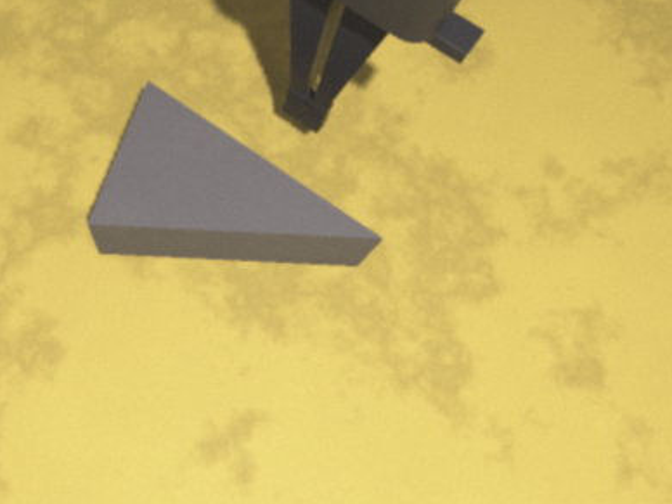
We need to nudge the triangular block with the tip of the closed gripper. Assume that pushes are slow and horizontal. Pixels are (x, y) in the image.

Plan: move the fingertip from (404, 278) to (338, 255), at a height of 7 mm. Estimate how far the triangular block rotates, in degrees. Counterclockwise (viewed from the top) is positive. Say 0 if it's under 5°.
0
